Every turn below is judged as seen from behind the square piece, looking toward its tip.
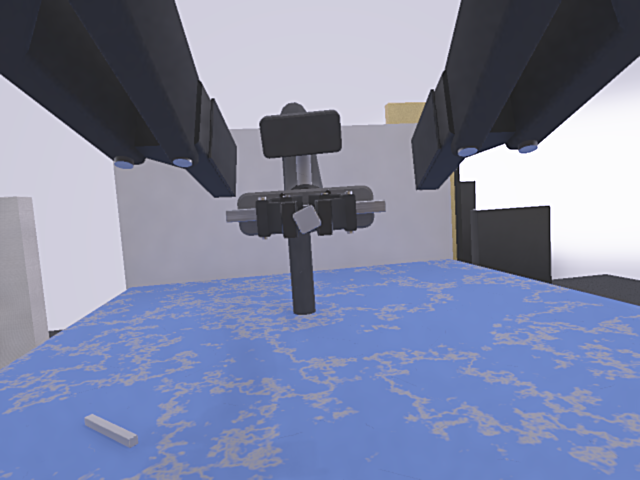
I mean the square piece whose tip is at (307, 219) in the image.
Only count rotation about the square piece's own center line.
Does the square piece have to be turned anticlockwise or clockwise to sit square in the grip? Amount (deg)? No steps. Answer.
anticlockwise, 23°
